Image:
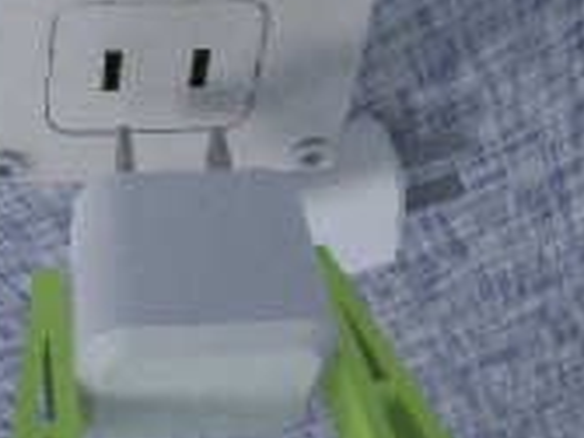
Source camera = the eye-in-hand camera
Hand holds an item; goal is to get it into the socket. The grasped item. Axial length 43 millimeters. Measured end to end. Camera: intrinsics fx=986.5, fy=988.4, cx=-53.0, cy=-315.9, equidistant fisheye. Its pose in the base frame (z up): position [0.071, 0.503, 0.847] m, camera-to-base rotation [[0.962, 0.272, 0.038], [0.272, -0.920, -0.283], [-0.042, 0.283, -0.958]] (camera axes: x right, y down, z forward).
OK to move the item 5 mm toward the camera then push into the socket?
Not yet. Swing the item's rear end 2 deg right and 2 deg away from the camera, pivoting on its tip. Then make that move, and slide it straight in.

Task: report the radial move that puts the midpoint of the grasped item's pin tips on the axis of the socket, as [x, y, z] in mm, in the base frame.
[-2.0, 4.1, 0.0]

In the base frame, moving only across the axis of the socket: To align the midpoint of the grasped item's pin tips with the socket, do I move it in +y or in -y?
+y

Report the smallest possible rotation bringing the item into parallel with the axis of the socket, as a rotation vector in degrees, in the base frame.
[1, 3, 0]

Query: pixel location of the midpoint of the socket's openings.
(156, 70)

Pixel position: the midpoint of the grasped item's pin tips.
(168, 141)

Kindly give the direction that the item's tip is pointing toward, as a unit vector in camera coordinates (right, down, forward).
[0.09, -0.25, 0.96]

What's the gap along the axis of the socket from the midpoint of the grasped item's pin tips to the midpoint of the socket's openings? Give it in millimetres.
11 mm

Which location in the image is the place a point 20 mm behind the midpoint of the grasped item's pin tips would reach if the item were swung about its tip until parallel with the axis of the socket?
(190, 248)

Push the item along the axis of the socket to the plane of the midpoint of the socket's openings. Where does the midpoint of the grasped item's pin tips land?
(158, 93)

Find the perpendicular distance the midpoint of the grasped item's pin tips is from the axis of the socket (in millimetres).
5
